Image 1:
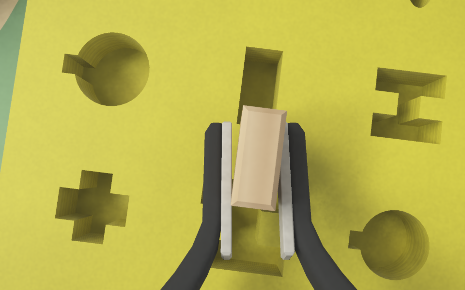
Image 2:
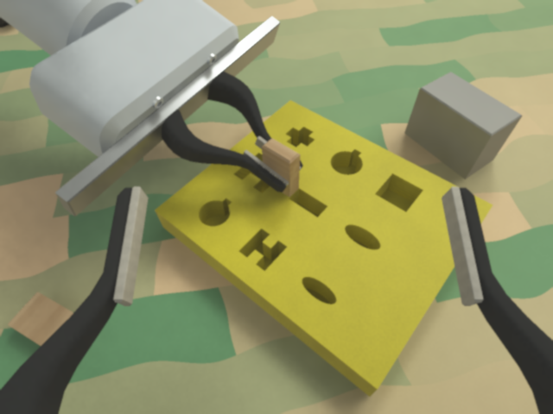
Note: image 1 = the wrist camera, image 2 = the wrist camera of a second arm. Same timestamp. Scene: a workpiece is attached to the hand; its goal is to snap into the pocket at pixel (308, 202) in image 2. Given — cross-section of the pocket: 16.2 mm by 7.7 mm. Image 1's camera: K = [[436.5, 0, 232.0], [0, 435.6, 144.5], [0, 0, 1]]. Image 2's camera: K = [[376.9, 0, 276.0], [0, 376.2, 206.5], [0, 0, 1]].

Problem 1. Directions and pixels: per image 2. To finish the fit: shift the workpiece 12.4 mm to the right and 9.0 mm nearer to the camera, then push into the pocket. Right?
Yes. It's already straight, so go ahead.
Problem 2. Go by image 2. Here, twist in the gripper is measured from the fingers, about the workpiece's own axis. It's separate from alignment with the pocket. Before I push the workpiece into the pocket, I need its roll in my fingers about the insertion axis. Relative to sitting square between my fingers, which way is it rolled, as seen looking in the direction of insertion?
Clockwise
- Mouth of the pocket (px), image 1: (260, 87)
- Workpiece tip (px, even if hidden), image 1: (252, 161)
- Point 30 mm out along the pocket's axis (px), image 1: (273, 44)
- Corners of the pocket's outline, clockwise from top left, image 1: (246, 46), (283, 51), (274, 128), (236, 124)
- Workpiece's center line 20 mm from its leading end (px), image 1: (257, 158)
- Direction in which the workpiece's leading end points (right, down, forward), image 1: [0.00, 0.06, 1.00]
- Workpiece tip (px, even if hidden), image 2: (281, 185)
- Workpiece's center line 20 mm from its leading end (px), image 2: (280, 155)
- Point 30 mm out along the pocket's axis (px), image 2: (311, 156)
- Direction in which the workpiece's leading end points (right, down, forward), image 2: [0.02, 0.58, 0.81]
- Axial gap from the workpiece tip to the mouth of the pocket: 0.2 mm
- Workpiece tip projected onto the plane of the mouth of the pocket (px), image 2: (281, 185)
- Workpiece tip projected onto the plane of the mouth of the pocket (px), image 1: (252, 161)
